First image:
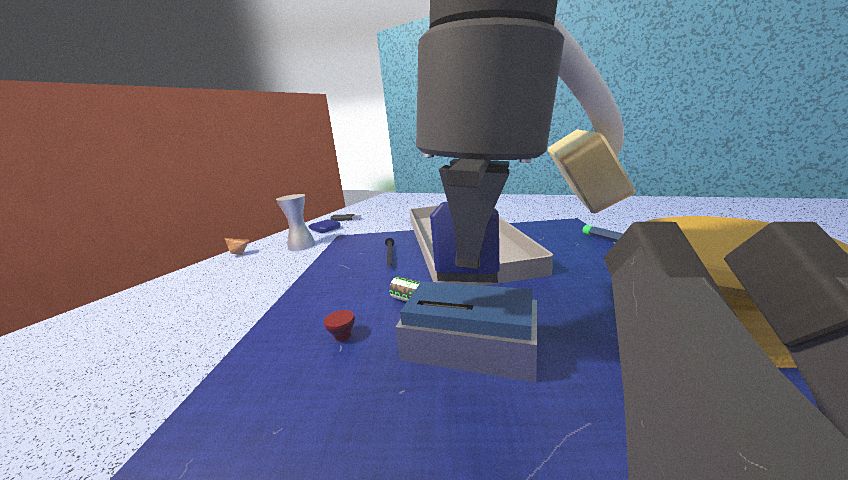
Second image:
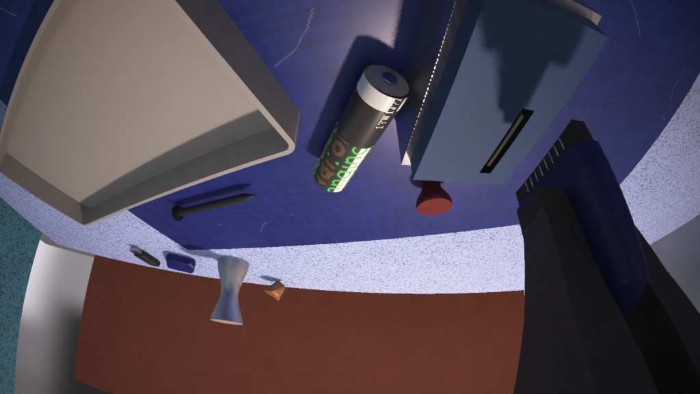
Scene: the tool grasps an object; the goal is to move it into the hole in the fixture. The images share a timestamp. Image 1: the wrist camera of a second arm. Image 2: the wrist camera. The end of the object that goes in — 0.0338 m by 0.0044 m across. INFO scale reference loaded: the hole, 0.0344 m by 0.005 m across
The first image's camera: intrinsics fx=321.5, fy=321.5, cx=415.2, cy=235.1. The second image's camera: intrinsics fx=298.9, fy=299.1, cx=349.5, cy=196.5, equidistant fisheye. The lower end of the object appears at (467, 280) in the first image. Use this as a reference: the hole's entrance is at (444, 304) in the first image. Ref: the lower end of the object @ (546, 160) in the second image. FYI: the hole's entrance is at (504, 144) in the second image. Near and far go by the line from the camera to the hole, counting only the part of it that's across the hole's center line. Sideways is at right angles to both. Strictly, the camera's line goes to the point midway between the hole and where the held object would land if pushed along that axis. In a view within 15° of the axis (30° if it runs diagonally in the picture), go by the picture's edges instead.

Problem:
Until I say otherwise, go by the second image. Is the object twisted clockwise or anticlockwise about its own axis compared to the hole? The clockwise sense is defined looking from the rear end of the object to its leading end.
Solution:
anticlockwise
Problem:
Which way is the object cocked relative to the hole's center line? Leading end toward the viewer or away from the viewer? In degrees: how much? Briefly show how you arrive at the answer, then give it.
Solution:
Leading end at (546, 160)
10 mm back along its center line: (558, 191)
If it were straight, that would be at (558, 191)
The difference has a component of 0.0 px toward the viewer
At about 1.55 px/mm, that's 0.0 / 1.55 = 0.0 mm
Its rear end leans asin(0.0 / 10) = 0° that way
Answer: 0°
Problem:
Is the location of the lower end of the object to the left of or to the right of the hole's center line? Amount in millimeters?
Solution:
10.7 mm right
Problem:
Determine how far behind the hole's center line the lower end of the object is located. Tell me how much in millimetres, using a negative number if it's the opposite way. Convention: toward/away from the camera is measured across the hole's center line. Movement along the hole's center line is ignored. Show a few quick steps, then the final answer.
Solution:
The second image: leading end at (546, 160), hole at (504, 144)
The first image: leading end at (467, 280), hole at (444, 304)
Let g be the gap along the axis, d the offset away from the second image's camera, and s the offset to the right in the second image
s ≈ 10.7 mm
In the second image it looks 8.3 mm out along the axis: 0.82 g + 0.57 d - 0.04 s = 8.3
In the first image it looks 14.0 mm across the axis (right is positive): -0.88 d + 0.47 s = 14.0
Solving: g = 17.7 mm, d = -10.2 mm
Answer: -10.2
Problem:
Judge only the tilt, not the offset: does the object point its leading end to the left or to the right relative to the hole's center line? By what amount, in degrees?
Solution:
0°
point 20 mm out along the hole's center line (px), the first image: (442, 274)
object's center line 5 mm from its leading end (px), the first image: (466, 272)
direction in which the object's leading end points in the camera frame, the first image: [0.10, 0.94, 0.31]
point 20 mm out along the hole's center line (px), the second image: (522, 195)
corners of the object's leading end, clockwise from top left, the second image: (571, 118), (583, 120), (526, 192), (515, 192)
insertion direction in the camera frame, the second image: [0.00, -0.86, 0.51]
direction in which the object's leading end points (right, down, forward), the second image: [0.00, -0.86, 0.51]
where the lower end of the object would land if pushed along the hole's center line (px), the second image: (526, 115)
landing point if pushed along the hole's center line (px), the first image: (468, 307)
